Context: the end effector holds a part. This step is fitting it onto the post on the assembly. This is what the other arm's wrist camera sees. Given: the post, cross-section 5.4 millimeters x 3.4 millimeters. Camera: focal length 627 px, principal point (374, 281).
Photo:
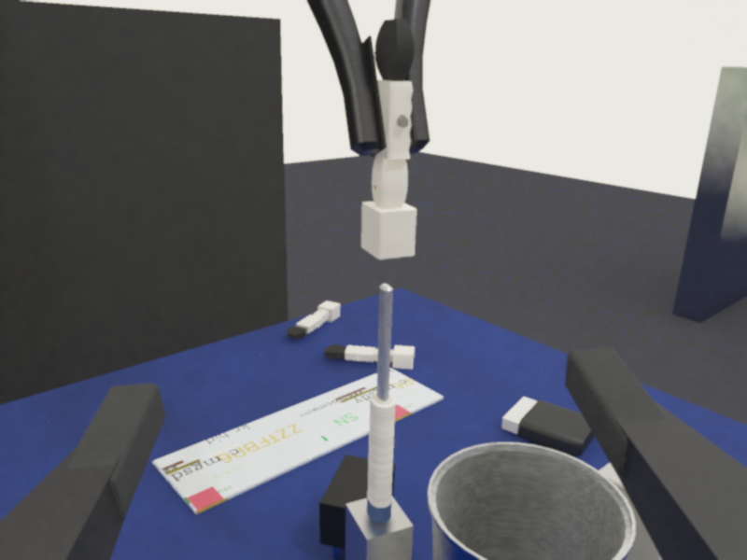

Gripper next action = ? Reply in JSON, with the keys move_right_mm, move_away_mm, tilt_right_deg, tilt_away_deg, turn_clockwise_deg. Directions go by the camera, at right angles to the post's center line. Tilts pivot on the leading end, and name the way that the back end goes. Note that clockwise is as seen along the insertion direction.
{"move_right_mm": 0.0, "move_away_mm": 0.0, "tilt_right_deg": 0, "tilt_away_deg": 0, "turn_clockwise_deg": 0}

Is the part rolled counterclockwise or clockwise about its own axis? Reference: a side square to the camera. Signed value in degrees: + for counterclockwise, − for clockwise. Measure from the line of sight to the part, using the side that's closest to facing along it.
26
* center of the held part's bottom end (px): (387, 251)
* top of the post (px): (386, 285)
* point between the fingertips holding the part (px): (391, 151)
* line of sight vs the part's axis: 73 degrees
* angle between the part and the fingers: 23 degrees
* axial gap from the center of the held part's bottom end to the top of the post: 11.3 mm
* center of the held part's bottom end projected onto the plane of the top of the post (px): (386, 285)
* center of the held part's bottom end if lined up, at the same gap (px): (387, 251)
